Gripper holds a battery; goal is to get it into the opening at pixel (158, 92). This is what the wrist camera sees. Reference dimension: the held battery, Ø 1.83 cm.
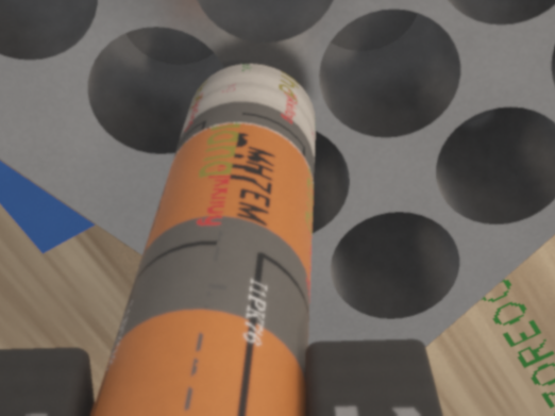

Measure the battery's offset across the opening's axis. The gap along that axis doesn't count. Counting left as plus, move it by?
14 mm

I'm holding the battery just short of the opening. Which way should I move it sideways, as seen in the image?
Left.

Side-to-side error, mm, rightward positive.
14 mm

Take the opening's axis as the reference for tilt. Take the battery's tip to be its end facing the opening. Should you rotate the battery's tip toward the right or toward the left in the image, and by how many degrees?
Toward the left, 5°

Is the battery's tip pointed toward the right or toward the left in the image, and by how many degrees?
Toward the right, 5°
